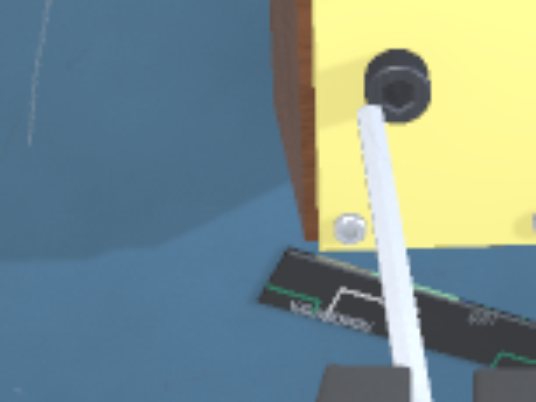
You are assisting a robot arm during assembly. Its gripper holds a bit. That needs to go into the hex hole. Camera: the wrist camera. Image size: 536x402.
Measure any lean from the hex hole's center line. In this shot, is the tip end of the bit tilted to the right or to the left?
It's tilted to the left.
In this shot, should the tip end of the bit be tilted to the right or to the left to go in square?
It should be tilted to the right.
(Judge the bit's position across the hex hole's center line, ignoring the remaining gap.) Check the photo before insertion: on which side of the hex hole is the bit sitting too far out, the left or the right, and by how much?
The left, 5 mm
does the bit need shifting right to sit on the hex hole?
yes
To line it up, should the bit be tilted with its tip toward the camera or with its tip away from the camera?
Tilt it 21° with its tip away from the camera.
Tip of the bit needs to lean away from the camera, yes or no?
Yes
